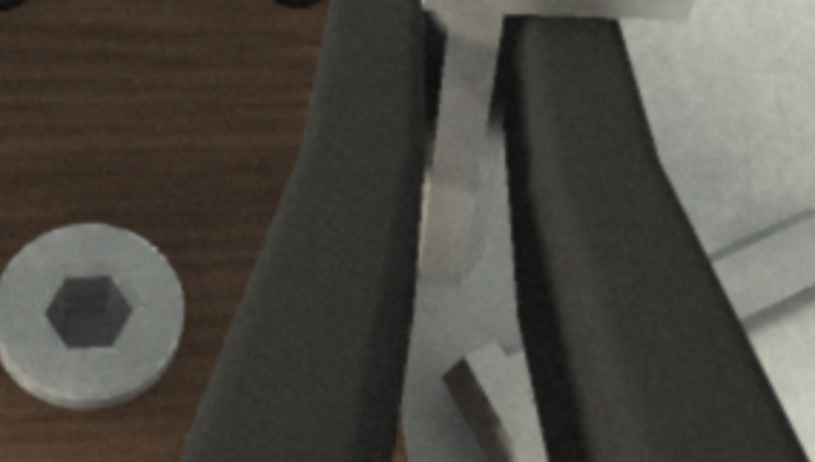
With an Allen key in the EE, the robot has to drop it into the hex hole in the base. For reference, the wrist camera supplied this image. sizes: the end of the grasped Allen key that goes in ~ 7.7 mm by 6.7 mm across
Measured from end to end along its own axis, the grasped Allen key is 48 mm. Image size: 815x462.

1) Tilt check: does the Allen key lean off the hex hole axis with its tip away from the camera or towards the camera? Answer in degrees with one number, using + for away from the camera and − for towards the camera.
-1.5

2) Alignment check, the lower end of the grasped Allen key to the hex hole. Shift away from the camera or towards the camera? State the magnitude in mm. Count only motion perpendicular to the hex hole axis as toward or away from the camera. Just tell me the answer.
Towards, 10 mm

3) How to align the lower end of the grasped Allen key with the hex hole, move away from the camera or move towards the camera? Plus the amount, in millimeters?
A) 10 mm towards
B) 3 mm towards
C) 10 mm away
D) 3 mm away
A

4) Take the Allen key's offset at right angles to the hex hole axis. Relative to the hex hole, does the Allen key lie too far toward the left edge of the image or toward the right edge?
It lies too far toward the right edge.

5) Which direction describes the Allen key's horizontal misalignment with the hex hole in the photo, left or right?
Right

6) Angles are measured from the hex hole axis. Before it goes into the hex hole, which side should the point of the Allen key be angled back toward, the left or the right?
It should be angled back toward the left.

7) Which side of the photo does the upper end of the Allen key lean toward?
The left.

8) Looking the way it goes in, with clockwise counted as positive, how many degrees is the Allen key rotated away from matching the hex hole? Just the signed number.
+8.6

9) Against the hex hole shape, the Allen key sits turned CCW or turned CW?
CW

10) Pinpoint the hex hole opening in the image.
(89, 307)

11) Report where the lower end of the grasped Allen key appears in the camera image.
(440, 256)

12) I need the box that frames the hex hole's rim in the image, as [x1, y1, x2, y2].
[46, 271, 131, 344]

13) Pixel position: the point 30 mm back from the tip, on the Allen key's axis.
(464, 68)

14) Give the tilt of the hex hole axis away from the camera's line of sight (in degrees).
24.2°

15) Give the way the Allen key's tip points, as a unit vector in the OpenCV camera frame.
[-0.03, 0.62, 0.78]

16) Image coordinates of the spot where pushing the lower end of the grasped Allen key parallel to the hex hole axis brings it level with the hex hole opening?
(425, 290)

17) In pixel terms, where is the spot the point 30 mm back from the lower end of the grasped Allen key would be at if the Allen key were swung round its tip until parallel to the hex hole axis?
(513, 87)
